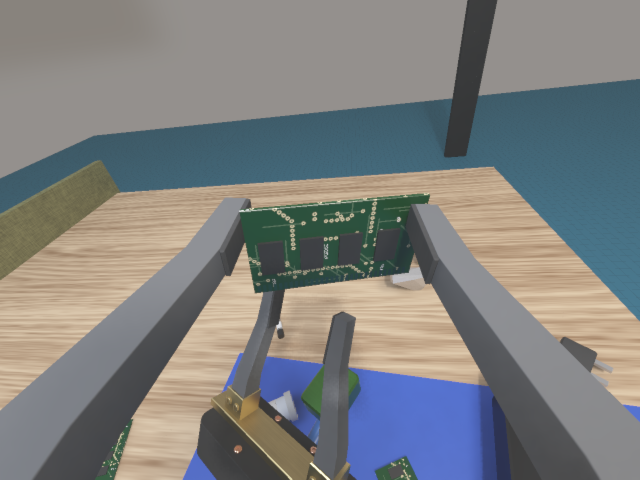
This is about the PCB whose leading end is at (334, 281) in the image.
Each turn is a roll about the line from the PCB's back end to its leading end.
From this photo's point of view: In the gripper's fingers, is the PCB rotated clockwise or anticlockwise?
anticlockwise
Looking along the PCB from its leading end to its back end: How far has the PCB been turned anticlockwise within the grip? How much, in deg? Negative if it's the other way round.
-13.7
